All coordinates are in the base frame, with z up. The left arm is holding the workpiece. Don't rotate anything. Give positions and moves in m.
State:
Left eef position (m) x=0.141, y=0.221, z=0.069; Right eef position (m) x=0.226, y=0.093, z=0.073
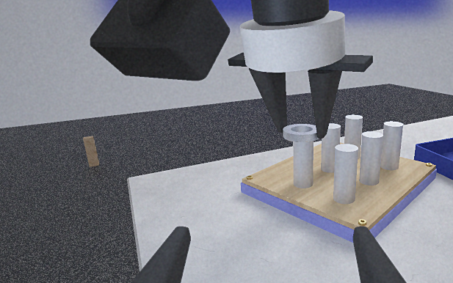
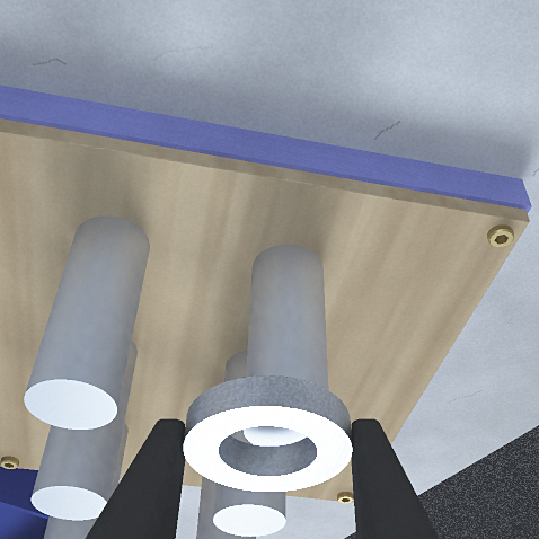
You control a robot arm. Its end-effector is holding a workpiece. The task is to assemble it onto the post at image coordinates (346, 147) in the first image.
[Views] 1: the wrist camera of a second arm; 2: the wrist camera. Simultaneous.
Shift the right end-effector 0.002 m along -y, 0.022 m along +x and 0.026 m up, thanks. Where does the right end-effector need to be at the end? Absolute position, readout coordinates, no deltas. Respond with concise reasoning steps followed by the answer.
Now at x=0.226, y=0.093, z=0.073
Move by x=0.022, y=-0.002, z=0.026
x: 0.226 + 0.022 = 0.248
y: 0.093 - 0.002 = 0.091
z: 0.073 + 0.026 = 0.099
Answer: x=0.248, y=0.091, z=0.099
